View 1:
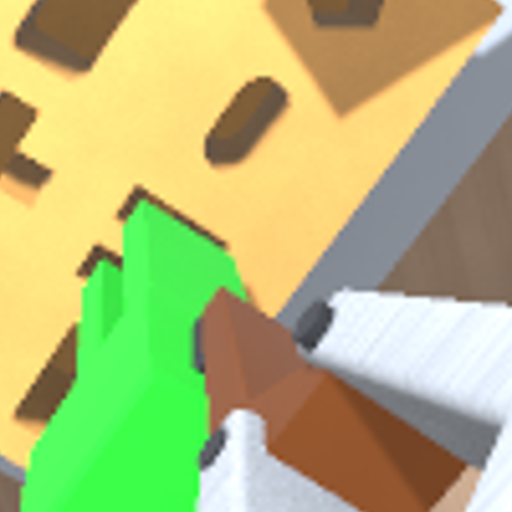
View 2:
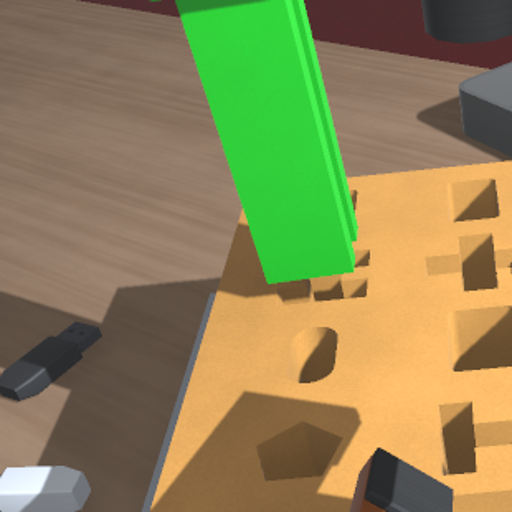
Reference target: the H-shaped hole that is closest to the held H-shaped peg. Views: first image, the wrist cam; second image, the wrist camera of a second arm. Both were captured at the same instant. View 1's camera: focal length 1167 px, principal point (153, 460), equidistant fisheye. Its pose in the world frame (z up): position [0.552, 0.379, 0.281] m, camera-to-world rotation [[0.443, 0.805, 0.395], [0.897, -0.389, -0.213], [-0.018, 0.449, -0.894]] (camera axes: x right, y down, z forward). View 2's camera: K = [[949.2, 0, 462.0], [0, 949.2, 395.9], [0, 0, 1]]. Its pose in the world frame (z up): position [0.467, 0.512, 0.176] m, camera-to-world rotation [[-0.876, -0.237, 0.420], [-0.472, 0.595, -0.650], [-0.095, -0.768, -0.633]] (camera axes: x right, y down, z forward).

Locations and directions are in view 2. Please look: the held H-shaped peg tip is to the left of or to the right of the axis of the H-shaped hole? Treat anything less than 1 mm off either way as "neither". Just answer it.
left

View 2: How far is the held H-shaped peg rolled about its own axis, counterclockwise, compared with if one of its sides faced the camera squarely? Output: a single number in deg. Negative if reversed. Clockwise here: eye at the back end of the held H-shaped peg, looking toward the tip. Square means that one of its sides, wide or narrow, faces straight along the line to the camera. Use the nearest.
-13.0

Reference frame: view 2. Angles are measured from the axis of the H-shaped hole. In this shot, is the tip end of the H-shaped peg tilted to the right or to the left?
It's tilted to the right.

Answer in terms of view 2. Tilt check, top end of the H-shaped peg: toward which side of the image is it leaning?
Left
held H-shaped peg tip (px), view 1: (158, 271)
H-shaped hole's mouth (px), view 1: (152, 259)
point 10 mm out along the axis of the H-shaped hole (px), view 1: (151, 273)
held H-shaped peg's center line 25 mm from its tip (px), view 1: (162, 312)
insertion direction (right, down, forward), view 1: [0.02, -0.45, 0.89]
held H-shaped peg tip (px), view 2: (314, 254)
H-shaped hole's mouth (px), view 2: (324, 276)
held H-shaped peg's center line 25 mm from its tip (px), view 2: (290, 170)
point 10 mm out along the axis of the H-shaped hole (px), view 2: (317, 244)
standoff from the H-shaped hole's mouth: 7.2 mm
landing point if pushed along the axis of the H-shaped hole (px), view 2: (319, 277)
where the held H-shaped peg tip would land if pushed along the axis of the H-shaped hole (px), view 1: (158, 261)

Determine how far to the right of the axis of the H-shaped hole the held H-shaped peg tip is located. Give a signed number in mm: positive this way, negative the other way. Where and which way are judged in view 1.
+1.3

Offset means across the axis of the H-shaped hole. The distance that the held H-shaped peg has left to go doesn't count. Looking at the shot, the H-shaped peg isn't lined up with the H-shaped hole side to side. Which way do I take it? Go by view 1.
Left
